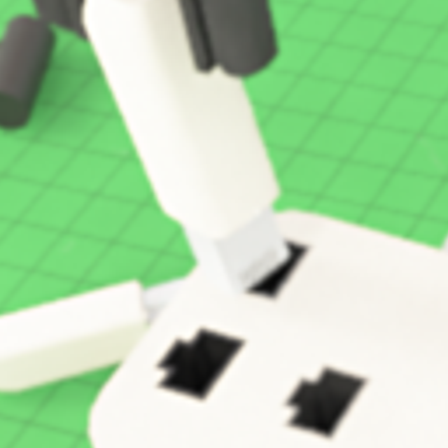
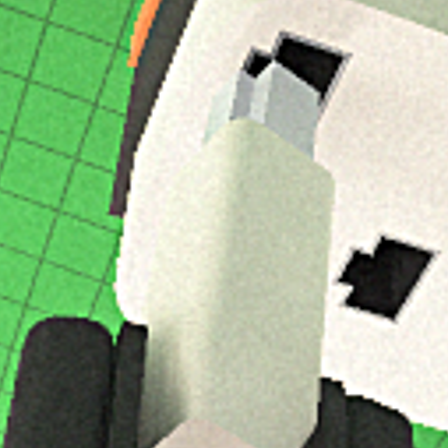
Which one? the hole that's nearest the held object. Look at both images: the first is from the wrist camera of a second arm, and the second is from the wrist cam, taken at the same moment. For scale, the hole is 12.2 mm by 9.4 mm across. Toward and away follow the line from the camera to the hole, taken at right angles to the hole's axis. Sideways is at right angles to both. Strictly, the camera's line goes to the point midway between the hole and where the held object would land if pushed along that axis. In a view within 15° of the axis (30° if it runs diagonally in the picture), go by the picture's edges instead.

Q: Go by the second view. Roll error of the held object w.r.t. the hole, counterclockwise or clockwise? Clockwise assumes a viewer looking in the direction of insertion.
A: Clockwise
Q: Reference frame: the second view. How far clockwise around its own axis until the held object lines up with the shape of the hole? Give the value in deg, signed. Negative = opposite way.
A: -18
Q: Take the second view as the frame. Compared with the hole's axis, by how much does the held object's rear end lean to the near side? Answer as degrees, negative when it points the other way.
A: 1
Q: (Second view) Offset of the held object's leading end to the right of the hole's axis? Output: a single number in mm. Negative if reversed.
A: -3.3
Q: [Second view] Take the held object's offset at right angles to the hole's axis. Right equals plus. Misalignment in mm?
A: -3.3 mm
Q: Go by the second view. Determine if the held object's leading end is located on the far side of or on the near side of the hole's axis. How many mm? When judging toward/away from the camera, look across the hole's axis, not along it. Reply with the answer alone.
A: Far side, 1.9 mm
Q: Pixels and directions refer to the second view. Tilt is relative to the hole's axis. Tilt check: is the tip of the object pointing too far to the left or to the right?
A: right
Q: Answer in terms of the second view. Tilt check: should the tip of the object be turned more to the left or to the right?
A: left
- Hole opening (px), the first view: [272, 266]
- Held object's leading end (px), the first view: [248, 269]
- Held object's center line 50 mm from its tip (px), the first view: [150, 13]
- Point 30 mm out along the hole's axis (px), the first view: [232, 127]
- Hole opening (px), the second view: [294, 88]
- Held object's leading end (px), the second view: [264, 108]
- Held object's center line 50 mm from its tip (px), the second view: [215, 421]
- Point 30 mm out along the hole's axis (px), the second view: [292, 255]
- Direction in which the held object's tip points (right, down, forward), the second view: [0.07, -0.76, 0.65]
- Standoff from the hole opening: 1.4 mm
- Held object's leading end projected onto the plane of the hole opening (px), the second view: [265, 101]
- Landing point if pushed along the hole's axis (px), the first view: [249, 274]
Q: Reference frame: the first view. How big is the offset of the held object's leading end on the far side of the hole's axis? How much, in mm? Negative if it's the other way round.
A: -0.7
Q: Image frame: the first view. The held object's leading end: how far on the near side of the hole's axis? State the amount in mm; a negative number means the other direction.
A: 0.7
